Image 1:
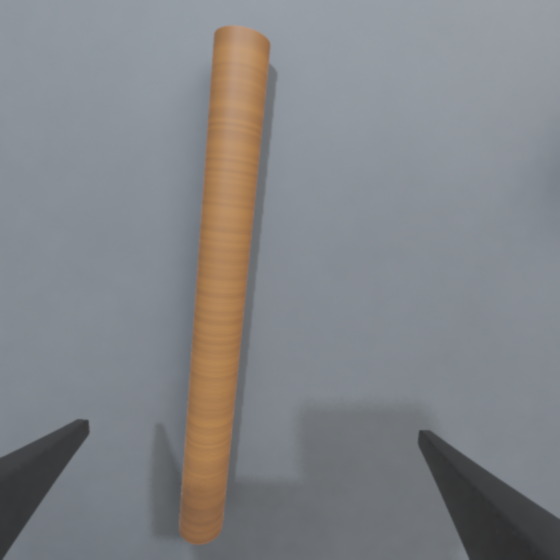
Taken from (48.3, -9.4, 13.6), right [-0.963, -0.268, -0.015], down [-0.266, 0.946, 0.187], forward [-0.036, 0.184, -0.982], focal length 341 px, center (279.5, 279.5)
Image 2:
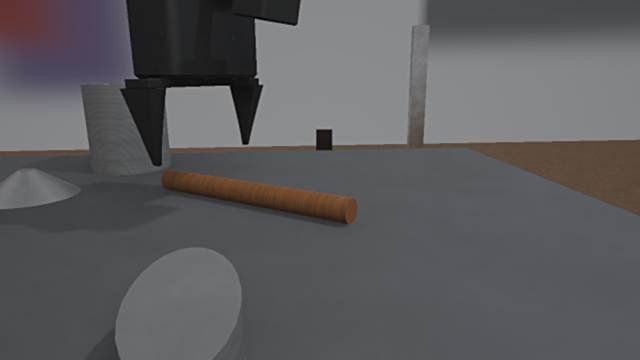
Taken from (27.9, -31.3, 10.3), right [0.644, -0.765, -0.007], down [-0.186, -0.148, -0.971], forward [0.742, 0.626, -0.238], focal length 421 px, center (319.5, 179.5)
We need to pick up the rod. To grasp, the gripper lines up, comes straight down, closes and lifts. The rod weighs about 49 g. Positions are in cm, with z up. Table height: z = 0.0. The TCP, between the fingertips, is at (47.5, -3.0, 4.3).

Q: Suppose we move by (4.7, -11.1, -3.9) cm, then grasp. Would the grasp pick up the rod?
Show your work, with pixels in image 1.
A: Open fingertips: (73, 54) and (357, 60)
Their height above the table: 0.4 cm
Way in: clear.
The fingers overlap it by 1.5 cm from their tips.
Width at the pads: 1.8 cm
Once gripped, the pads press on it head-on.
Weight: about 49 g
Center of mass: (219, 315), 9.4 cm horizontally from the middle of where it's gripped
The pads can hold that.
Answer: Yes.
